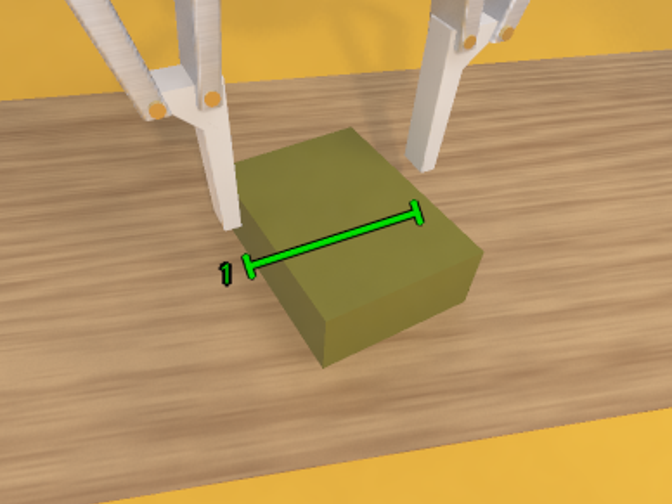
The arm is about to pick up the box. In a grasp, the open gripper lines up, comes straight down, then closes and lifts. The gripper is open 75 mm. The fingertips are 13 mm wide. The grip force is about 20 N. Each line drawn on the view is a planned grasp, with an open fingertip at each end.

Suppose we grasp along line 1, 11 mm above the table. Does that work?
Yes.
